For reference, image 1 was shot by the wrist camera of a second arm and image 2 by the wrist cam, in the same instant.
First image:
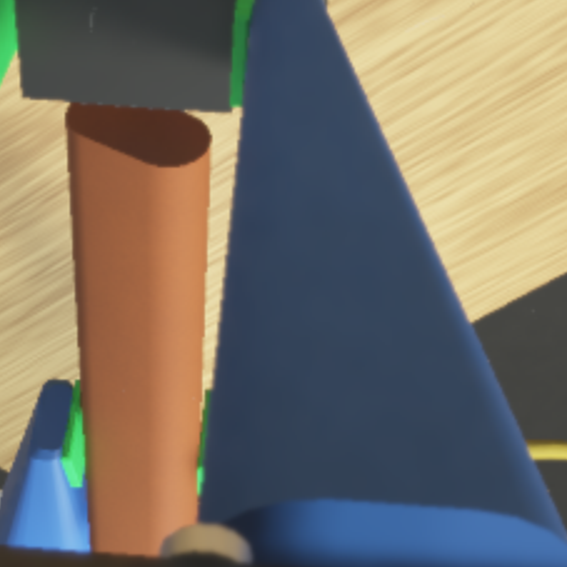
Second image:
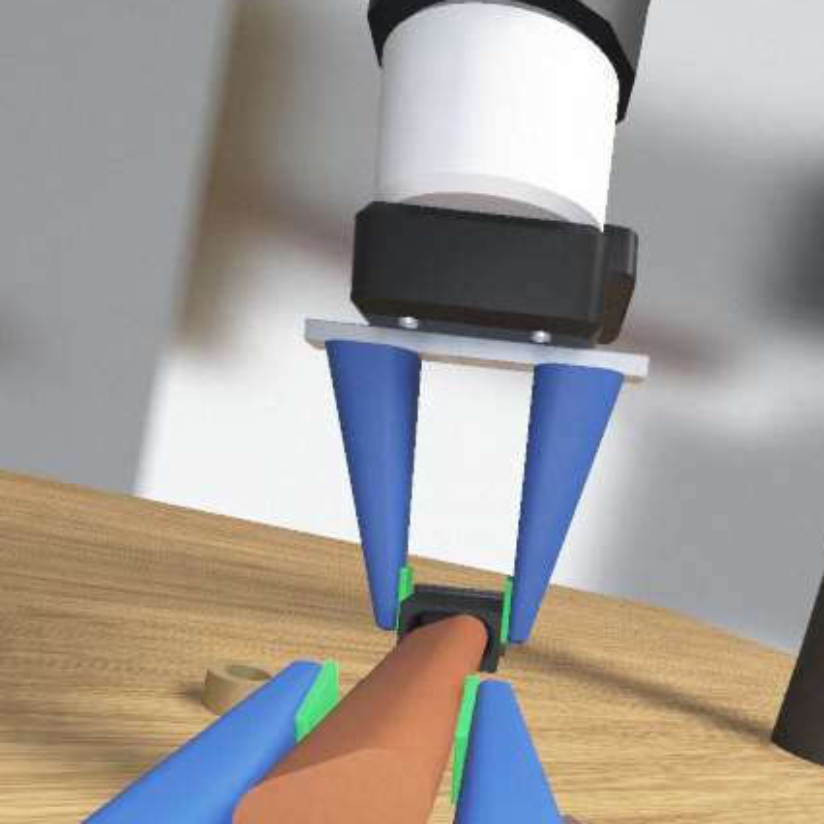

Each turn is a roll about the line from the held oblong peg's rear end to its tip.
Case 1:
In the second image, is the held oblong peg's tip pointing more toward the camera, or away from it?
Away
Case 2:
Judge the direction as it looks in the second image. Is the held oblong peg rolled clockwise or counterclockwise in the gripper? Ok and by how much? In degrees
25 degrees counterclockwise
